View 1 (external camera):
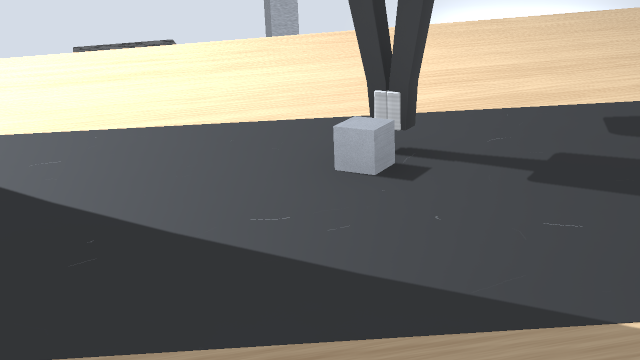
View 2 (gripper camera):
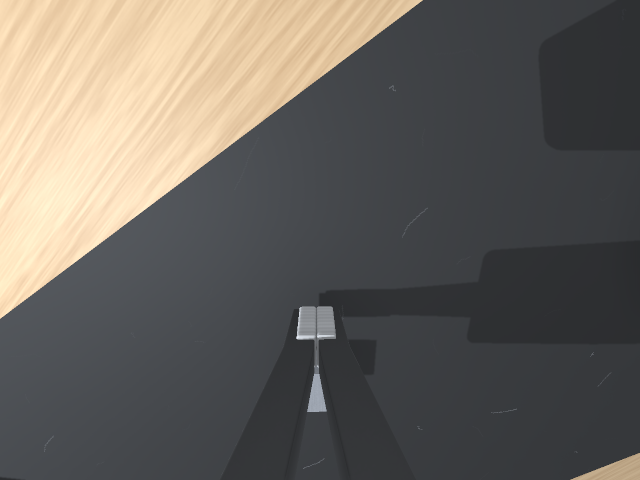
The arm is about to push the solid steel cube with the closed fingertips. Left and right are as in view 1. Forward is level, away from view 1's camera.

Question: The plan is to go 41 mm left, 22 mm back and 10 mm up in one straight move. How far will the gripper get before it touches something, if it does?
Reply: About 18 mm
